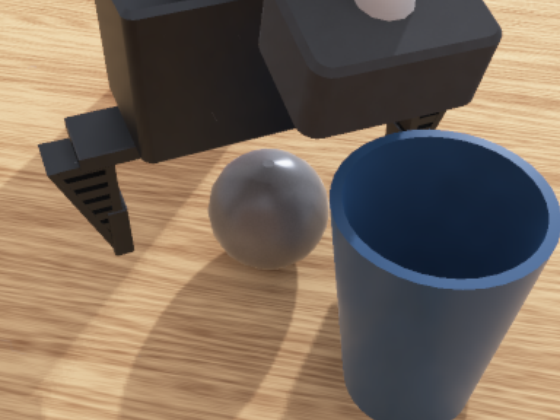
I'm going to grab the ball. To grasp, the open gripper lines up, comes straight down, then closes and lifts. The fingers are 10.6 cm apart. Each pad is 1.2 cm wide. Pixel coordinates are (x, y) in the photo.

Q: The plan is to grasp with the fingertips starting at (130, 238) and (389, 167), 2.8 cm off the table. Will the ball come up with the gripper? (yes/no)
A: yes
